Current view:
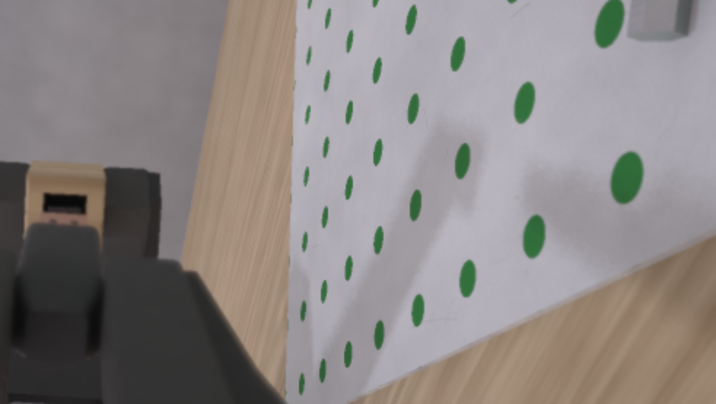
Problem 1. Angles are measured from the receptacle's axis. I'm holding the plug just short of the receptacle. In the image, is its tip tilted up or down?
Up
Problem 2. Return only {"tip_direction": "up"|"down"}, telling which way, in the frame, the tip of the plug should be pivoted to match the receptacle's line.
{"tip_direction": "down"}
